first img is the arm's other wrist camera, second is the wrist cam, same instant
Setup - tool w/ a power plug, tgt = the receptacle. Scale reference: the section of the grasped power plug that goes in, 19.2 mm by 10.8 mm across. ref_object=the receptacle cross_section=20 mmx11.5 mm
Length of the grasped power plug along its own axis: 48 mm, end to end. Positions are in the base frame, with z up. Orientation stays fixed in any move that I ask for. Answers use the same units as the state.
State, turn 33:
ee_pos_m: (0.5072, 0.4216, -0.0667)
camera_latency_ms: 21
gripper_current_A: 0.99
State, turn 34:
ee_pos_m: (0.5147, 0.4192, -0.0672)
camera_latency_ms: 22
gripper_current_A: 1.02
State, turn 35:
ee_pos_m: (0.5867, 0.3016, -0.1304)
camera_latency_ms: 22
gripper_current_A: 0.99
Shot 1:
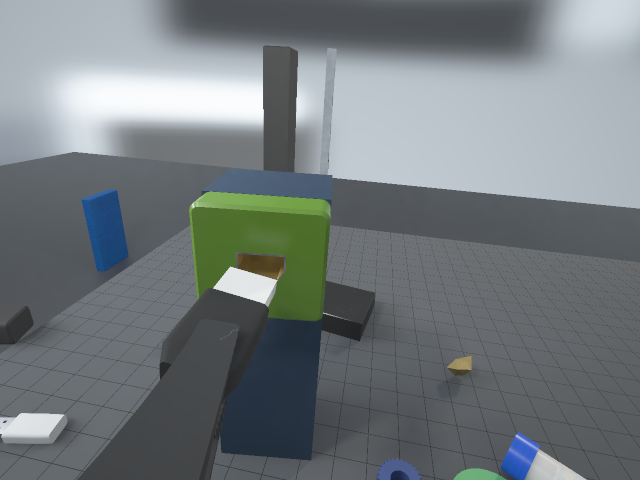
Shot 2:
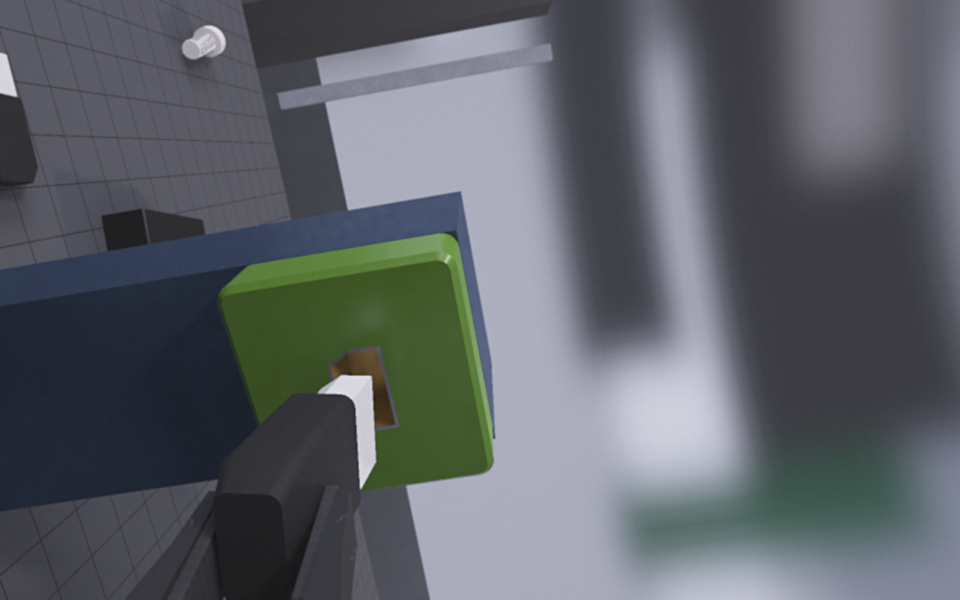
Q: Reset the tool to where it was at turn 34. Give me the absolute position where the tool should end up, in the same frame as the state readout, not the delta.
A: (0.5147, 0.4192, -0.0672)
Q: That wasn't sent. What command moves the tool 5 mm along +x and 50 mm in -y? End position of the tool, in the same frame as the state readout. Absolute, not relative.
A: (0.5917, 0.2516, -0.1304)
